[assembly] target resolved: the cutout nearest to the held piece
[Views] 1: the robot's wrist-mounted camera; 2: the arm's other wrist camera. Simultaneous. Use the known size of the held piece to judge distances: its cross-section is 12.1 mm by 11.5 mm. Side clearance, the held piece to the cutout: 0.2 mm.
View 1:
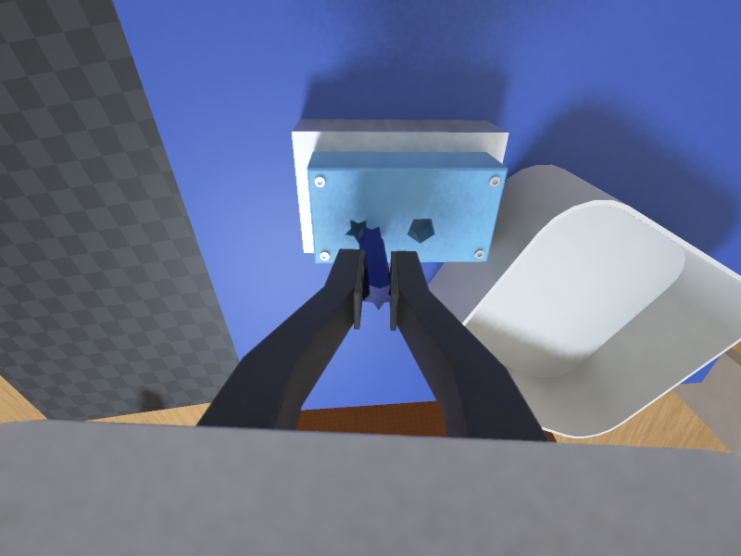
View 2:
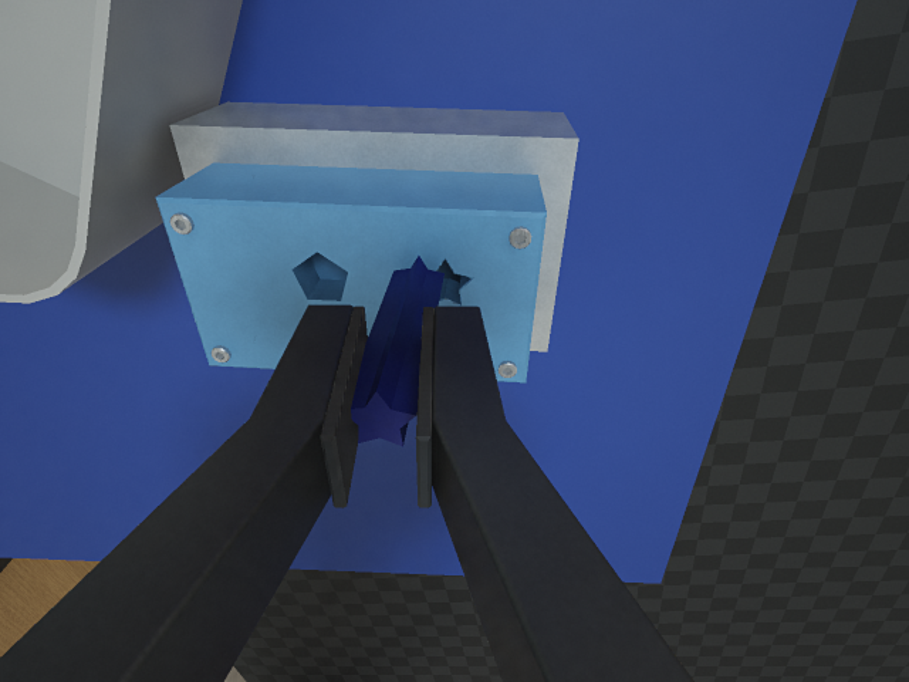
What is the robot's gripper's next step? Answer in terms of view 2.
Move the held piece 6.3 mm right and 0.9 mm farther from the camera. Then push it straight in.
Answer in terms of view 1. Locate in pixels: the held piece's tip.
(371, 236)
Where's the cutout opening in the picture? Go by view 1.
(358, 230)
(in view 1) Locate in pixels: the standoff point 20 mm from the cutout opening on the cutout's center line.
(359, 250)
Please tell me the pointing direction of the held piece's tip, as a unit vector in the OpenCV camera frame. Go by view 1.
[-0.06, -0.55, 0.83]
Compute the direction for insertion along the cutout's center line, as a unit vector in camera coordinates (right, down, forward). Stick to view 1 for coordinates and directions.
[-0.05, -0.55, 0.84]
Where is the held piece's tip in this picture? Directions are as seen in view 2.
(419, 279)
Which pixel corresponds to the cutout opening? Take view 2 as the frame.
(444, 285)
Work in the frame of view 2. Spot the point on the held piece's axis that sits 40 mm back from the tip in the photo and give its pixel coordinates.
(389, 385)
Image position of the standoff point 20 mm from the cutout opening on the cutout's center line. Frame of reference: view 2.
(437, 329)
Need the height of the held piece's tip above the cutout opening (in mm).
1.8 mm
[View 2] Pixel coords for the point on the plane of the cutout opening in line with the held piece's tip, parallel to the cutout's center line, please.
(420, 276)
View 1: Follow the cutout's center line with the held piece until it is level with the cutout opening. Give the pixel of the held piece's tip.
(371, 234)
